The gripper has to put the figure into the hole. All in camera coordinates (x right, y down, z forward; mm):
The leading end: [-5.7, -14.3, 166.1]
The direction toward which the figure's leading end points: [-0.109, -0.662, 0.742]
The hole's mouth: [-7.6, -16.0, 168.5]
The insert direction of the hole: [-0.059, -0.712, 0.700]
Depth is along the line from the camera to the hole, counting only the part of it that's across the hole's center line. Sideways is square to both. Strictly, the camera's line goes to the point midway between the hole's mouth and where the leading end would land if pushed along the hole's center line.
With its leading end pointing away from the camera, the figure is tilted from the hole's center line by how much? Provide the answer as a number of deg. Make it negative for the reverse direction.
4
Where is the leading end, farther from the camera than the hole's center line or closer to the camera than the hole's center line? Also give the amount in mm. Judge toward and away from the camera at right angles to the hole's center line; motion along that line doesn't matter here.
closer, 0.6 mm
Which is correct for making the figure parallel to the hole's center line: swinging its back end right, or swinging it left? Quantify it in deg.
left, 3 degrees
